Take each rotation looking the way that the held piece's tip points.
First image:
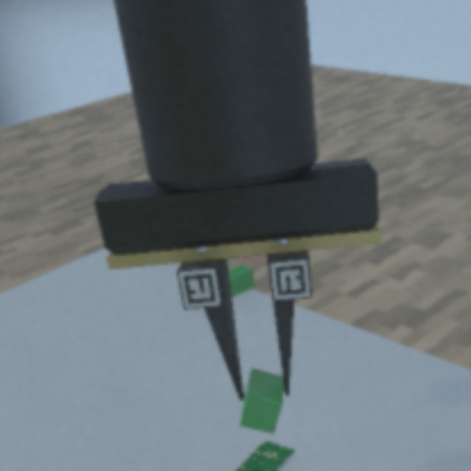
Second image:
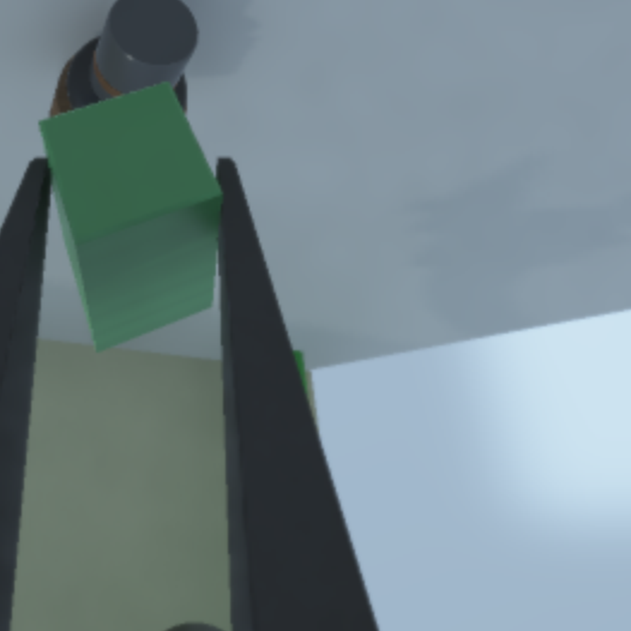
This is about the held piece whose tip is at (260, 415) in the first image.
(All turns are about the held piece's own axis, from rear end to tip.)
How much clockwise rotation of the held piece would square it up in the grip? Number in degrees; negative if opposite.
+21
